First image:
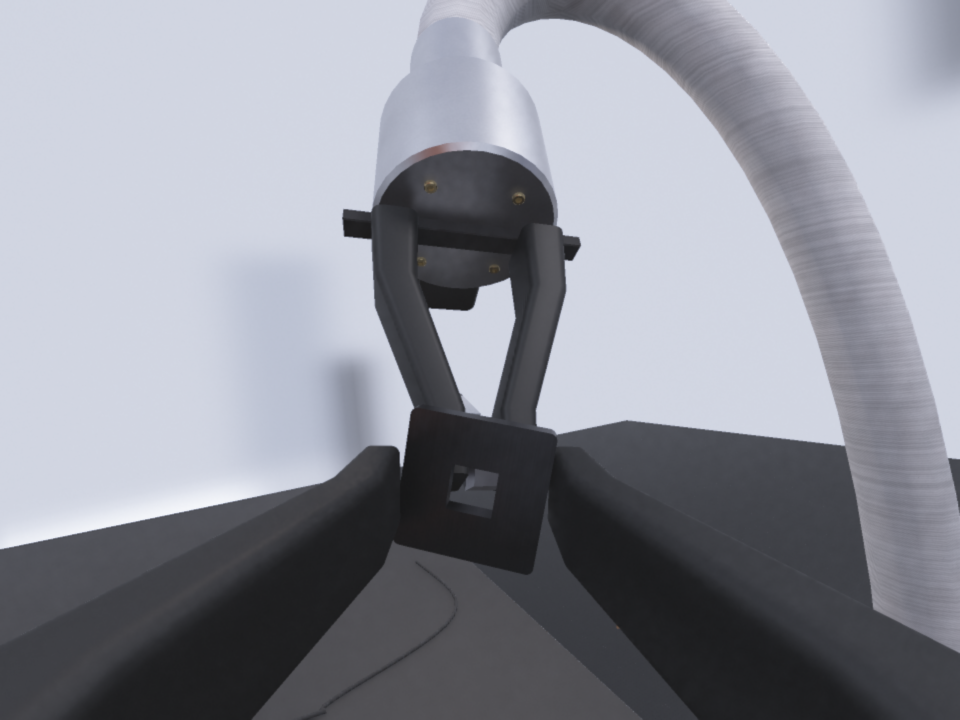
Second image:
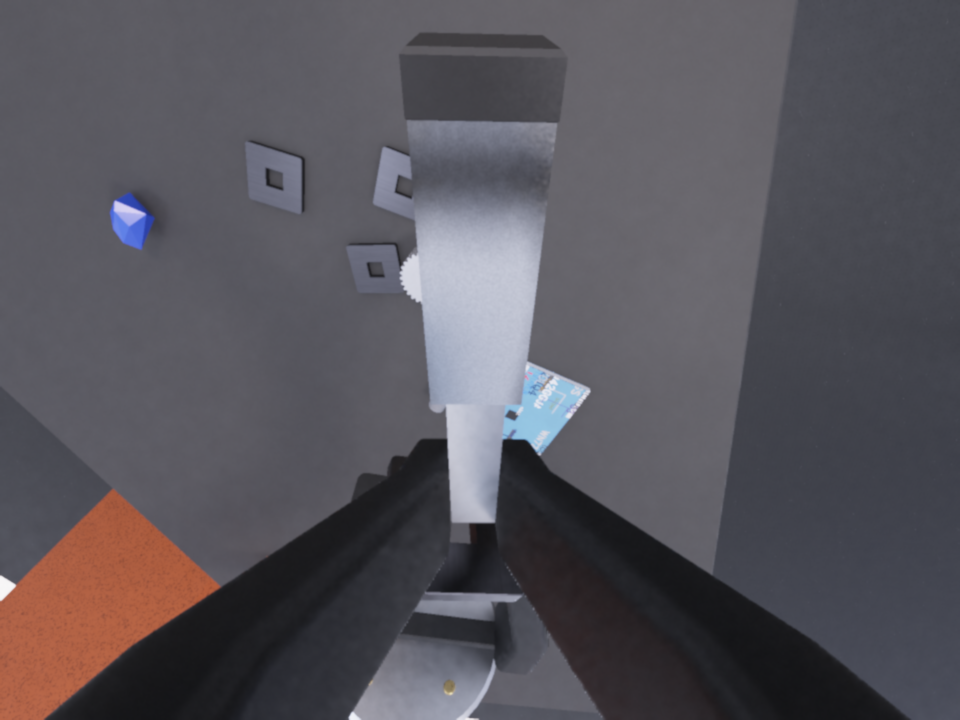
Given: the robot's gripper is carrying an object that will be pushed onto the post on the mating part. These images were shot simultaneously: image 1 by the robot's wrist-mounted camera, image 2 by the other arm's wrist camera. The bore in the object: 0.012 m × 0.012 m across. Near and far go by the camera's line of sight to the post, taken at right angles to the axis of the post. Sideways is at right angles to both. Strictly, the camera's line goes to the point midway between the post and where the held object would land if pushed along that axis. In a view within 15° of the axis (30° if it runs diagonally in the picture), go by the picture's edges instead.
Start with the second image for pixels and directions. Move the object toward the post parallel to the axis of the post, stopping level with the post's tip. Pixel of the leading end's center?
(454, 506)
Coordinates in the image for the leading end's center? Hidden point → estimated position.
(455, 520)
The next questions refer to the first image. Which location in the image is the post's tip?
(486, 474)
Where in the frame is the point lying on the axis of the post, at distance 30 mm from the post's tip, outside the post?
(517, 522)
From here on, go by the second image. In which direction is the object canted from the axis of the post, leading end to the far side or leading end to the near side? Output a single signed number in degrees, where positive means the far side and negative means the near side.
-2
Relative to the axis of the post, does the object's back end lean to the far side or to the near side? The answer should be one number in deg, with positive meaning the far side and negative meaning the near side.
+2
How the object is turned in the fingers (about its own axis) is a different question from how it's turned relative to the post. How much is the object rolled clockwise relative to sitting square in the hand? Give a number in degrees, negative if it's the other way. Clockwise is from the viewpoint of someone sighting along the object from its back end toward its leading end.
+9
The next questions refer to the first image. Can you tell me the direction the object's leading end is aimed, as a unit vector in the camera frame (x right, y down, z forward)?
[0.15, -0.10, 0.98]
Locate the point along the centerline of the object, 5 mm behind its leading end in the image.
(471, 491)
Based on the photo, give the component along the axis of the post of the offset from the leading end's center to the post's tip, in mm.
7 mm
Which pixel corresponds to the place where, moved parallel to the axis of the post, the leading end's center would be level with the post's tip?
(469, 474)
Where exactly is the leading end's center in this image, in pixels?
(474, 483)
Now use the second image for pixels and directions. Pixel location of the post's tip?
(473, 506)
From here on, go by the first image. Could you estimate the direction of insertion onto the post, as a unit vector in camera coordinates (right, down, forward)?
[-0.20, -0.09, 0.98]
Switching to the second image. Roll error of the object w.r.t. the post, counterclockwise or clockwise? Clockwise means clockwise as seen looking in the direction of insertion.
Clockwise
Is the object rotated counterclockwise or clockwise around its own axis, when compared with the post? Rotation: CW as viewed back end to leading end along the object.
Clockwise
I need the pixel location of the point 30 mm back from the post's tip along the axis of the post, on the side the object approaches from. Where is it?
(472, 556)
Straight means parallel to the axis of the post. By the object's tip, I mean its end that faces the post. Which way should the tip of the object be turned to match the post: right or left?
Left
